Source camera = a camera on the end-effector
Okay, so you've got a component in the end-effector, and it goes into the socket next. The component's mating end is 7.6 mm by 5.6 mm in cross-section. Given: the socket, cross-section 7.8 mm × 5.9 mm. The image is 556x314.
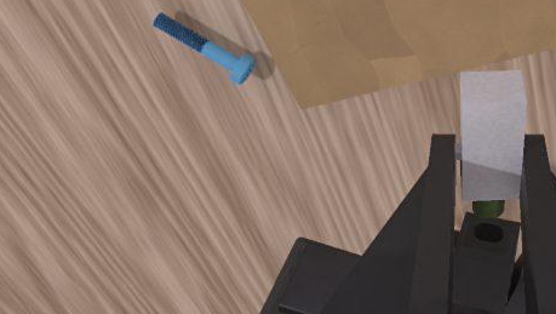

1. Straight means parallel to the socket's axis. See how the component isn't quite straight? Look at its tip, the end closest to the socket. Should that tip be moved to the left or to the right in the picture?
Left
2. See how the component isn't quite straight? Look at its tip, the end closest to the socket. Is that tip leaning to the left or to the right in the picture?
Right
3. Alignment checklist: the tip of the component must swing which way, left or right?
left
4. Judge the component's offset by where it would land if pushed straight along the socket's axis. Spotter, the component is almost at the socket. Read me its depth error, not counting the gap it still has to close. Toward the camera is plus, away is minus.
+3.4 mm
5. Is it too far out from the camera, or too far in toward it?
Too far in toward the camera, 3.4 mm.
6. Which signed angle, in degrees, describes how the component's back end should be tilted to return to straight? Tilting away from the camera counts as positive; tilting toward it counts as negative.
+3°
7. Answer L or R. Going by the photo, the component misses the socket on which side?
L
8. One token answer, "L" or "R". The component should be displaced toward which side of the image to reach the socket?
R
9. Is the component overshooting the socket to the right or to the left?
left
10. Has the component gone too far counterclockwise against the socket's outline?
Yes
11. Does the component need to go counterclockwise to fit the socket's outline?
No
